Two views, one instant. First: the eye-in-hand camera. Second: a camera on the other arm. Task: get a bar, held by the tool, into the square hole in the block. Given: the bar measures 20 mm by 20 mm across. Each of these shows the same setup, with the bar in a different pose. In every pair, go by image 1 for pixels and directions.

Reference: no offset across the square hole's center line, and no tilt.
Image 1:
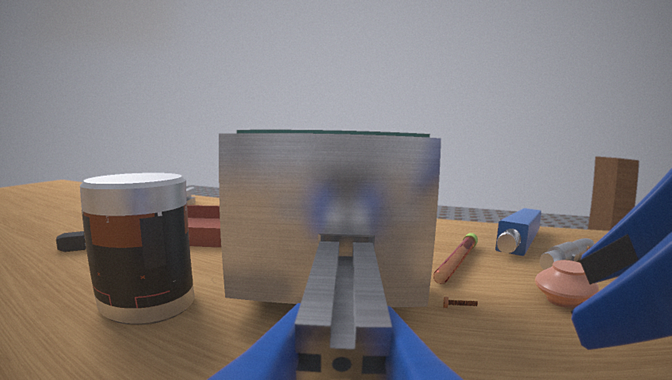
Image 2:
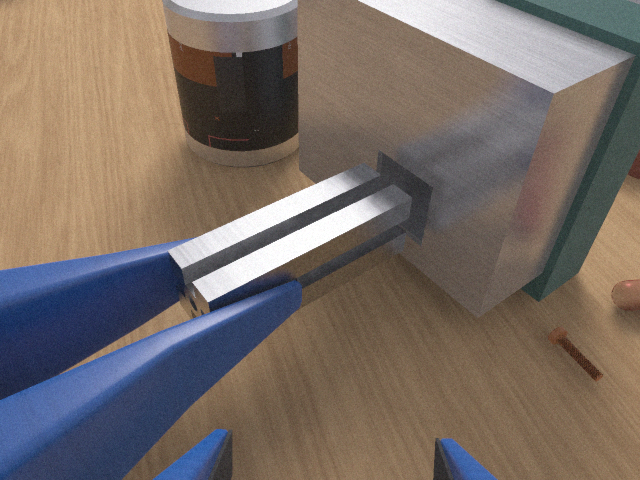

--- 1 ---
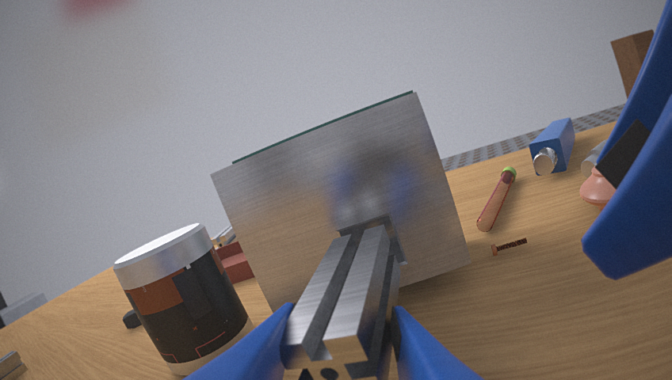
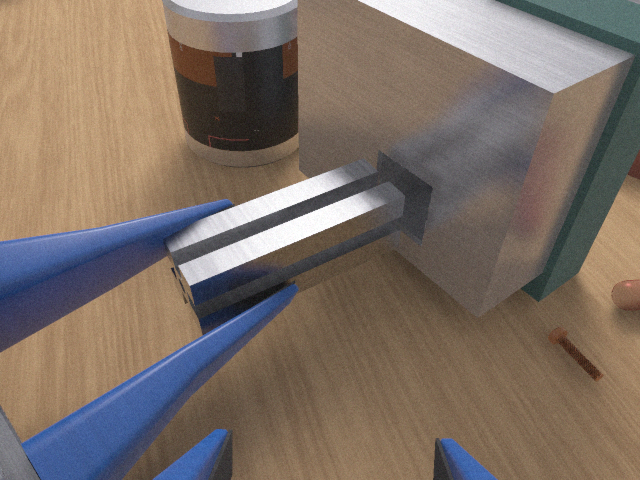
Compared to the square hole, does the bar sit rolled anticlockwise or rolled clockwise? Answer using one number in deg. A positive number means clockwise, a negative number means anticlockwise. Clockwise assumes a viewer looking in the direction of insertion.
0
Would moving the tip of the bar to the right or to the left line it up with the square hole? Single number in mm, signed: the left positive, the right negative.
-2
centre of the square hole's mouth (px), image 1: [372, 247]
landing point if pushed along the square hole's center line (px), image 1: [367, 249]
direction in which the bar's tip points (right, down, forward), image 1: [0.21, -0.26, 0.94]
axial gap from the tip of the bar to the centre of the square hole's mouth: 6 mm

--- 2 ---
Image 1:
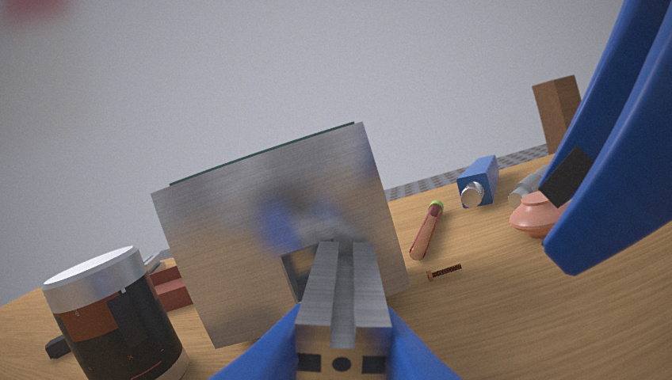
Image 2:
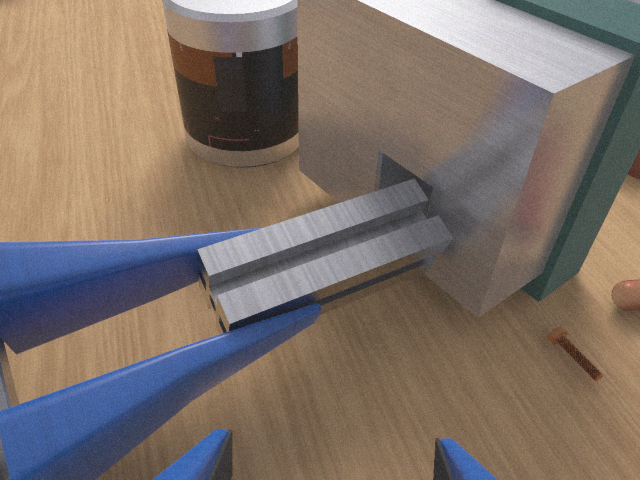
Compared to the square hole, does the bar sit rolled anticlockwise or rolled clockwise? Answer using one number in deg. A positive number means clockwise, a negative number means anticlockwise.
19
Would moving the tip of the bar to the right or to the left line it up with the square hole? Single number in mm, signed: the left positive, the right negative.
12
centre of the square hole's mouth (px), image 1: [314, 273]
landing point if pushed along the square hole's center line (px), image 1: [344, 264]
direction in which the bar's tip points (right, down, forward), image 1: [0.04, -0.13, 0.99]
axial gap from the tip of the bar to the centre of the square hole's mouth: 3 mm

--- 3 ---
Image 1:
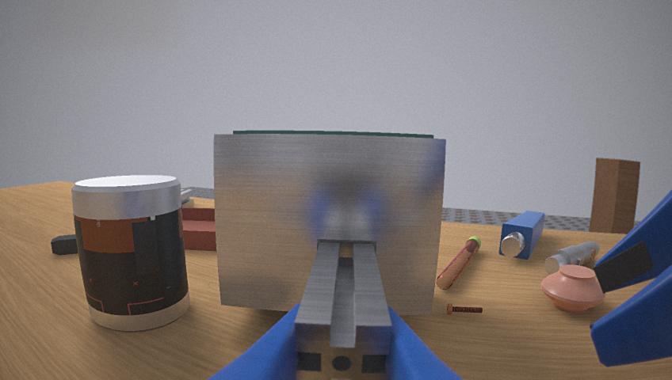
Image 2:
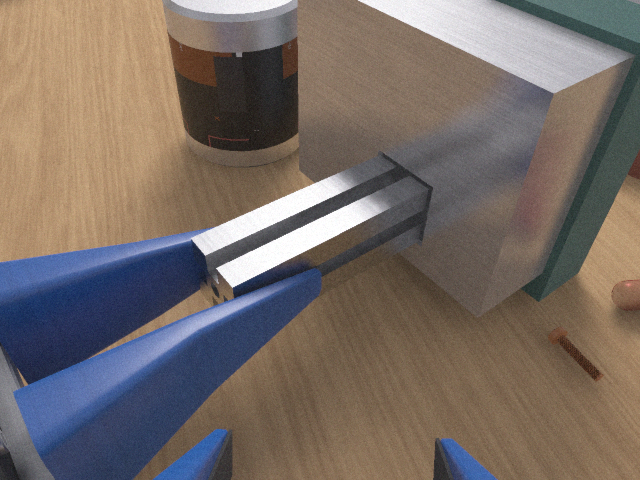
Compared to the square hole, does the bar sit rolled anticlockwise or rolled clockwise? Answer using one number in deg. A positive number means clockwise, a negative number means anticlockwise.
0
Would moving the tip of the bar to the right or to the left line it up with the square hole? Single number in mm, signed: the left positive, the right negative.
0
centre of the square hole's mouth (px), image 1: [346, 267]
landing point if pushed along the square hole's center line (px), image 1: [345, 267]
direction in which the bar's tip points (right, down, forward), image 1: [0.04, -0.12, 0.99]
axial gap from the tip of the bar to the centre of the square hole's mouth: 0 mm

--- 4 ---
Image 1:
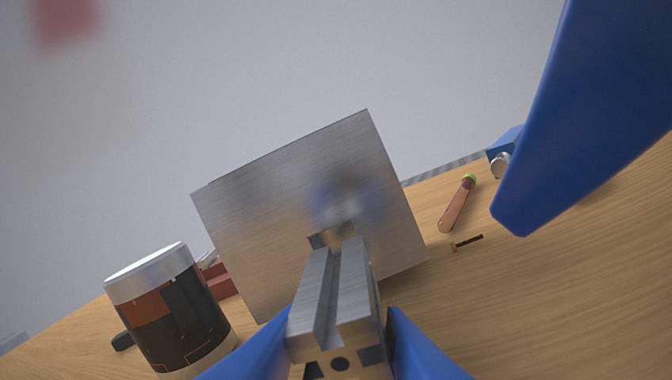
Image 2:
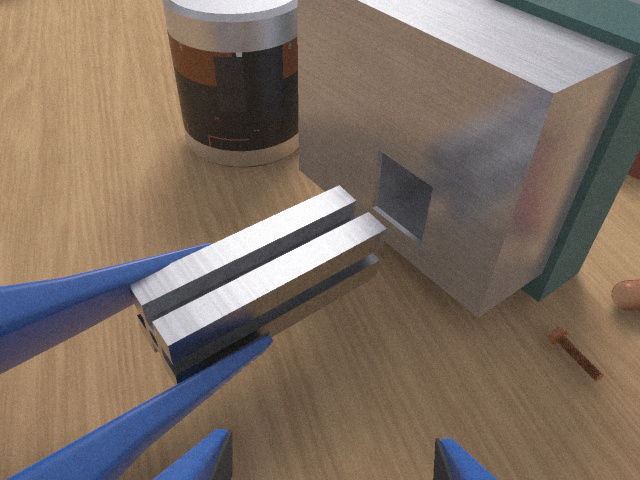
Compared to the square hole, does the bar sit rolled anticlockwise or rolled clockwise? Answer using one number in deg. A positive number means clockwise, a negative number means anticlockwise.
5
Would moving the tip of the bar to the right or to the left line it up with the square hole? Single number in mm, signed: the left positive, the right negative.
3
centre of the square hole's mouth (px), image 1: [338, 250]
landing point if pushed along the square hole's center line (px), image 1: [345, 252]
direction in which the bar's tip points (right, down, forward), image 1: [0.04, -0.13, 0.99]
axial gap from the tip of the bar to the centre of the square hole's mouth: 18 mm
